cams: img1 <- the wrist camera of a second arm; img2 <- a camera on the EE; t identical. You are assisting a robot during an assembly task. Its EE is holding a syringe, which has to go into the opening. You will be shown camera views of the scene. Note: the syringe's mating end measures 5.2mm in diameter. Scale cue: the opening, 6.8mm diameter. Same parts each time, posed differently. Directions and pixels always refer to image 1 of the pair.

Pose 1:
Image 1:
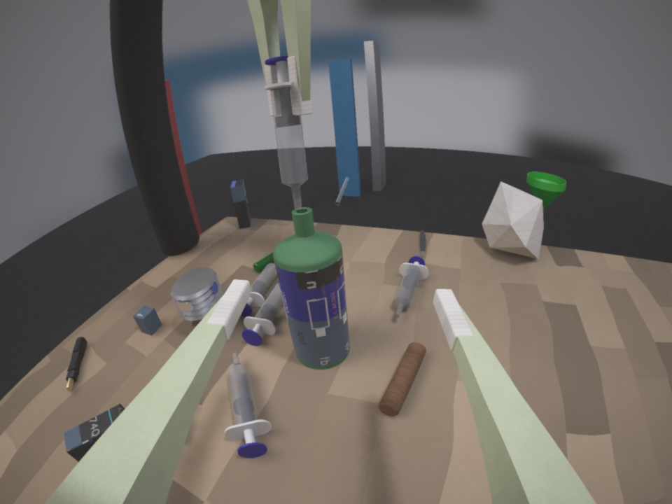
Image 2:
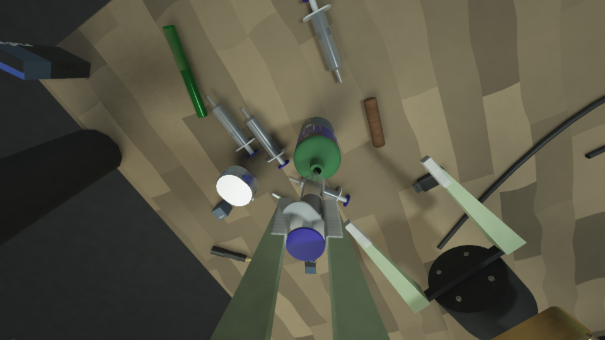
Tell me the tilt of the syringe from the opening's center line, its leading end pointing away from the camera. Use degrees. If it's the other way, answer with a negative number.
-4

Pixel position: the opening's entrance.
[301, 211]

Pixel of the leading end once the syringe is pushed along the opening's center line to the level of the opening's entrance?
[298, 211]

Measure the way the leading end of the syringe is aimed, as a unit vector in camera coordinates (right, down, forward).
[0.08, 0.90, 0.43]

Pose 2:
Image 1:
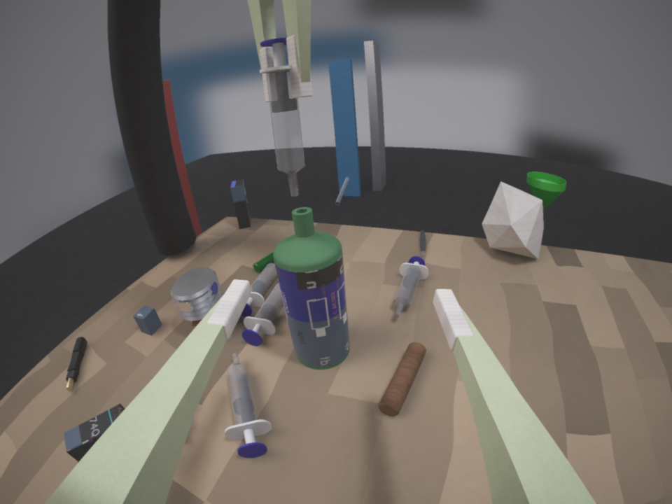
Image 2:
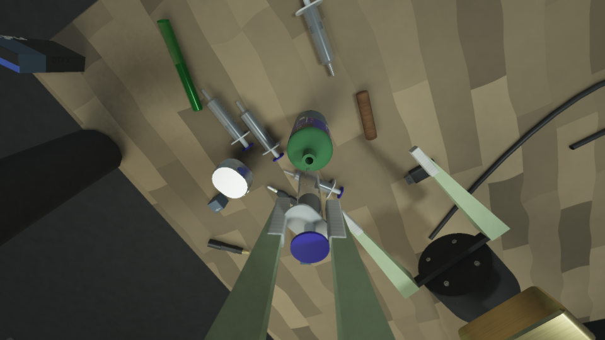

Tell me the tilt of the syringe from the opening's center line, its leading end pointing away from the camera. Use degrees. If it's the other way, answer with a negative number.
+2

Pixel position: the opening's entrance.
[301, 211]

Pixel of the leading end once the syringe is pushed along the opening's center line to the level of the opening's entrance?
[297, 212]

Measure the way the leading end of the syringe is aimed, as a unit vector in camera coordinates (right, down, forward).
[0.07, 0.86, 0.51]

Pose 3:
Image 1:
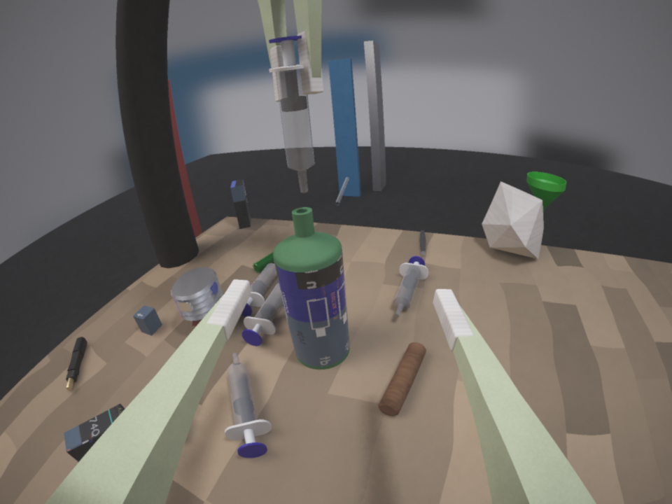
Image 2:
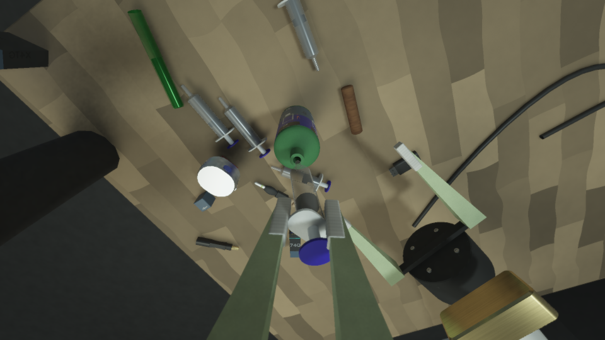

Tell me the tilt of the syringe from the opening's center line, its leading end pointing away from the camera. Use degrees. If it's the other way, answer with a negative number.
+7

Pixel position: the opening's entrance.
[301, 211]

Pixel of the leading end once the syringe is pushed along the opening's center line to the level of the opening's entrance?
[306, 209]

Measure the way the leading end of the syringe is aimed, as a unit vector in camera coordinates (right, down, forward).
[0.06, 0.80, 0.59]

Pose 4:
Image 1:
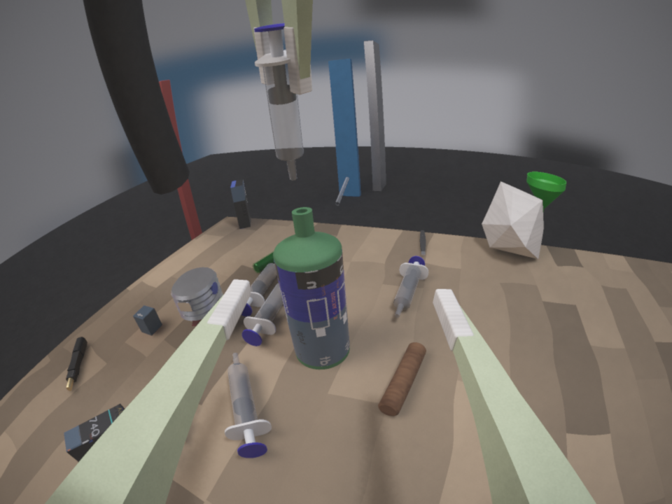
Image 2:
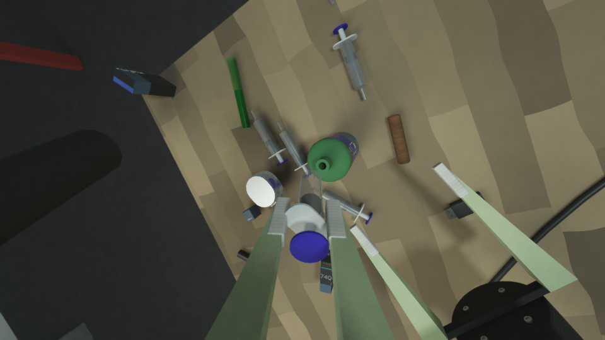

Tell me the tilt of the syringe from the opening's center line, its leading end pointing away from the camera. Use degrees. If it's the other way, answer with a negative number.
+19

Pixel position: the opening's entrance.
[301, 211]

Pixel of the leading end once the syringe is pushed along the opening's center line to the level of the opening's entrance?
[297, 209]

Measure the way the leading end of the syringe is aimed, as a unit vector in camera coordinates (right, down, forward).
[0.03, 0.67, 0.74]
